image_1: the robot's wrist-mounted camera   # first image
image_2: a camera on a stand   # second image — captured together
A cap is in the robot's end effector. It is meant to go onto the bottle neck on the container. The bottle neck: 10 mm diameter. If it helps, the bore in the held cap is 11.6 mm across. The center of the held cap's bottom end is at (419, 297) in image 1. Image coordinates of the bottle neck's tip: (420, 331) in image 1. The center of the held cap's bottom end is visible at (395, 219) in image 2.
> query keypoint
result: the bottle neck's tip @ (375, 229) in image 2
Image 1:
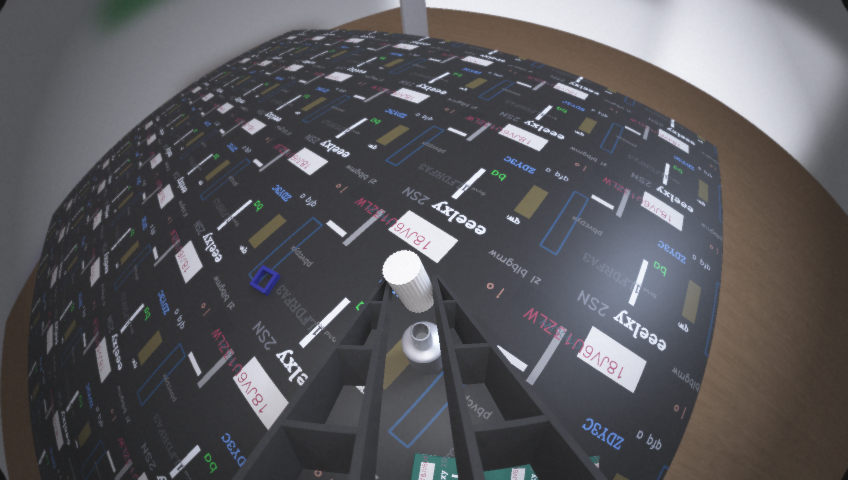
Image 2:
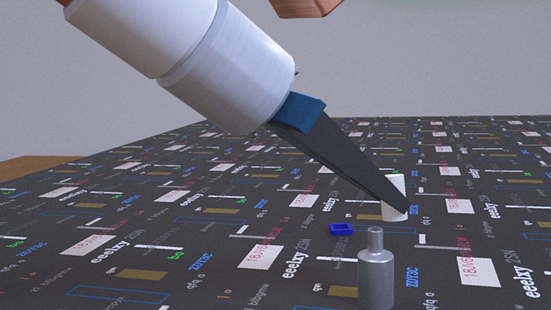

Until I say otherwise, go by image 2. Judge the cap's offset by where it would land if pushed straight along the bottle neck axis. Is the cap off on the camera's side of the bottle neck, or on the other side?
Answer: the other side
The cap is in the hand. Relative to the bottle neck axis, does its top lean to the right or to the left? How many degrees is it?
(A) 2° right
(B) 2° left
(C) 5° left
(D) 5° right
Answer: C
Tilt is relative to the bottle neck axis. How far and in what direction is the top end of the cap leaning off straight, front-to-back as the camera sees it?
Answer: 8° away from the camera
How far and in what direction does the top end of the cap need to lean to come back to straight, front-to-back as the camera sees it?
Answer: 8° toward the camera
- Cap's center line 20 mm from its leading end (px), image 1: (408, 278)
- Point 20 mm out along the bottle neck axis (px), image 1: (416, 316)
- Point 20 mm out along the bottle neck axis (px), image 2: (375, 200)
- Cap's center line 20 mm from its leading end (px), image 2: (392, 190)
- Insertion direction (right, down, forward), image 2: [0.04, 0.98, 0.19]
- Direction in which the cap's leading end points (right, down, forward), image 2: [0.10, 0.99, 0.03]
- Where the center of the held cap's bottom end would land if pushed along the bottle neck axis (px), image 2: (395, 224)
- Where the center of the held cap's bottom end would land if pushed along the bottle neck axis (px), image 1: (420, 300)
